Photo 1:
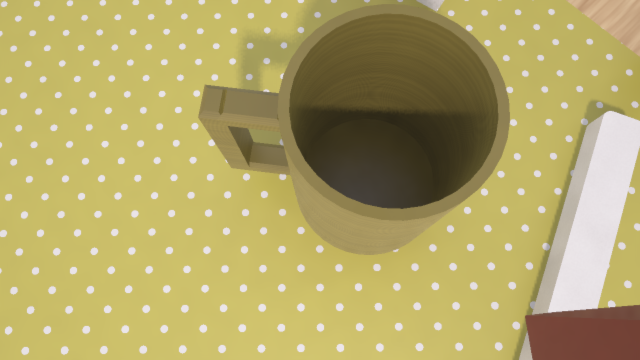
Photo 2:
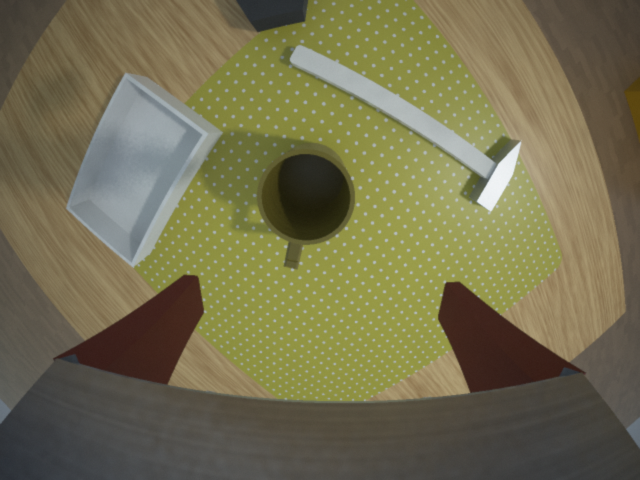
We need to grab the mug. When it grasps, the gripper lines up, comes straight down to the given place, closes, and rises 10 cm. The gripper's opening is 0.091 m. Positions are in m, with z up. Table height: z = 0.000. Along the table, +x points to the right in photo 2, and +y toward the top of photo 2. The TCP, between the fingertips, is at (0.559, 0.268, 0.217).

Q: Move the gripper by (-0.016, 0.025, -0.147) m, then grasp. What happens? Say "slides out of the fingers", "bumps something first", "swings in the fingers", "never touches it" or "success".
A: success

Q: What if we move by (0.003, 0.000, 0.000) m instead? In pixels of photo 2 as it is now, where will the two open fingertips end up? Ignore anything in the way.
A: (207, 294) and (447, 299)

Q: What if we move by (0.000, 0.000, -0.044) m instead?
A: (231, 250) and (413, 255)

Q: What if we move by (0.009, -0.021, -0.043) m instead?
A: (252, 287) and (425, 291)

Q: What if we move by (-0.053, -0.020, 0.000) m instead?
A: (108, 323) and (301, 344)
